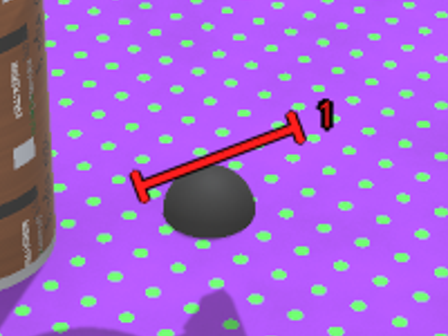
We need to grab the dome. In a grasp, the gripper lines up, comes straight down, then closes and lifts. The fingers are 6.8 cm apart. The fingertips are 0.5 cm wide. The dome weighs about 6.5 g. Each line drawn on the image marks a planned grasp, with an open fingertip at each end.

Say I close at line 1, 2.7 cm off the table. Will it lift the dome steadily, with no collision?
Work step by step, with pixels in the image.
Open fingertips: (139, 186) and (295, 127)
Way in: clear.
Between the pads: nothing. They close 0.9 cm short of it.
Answer: No.
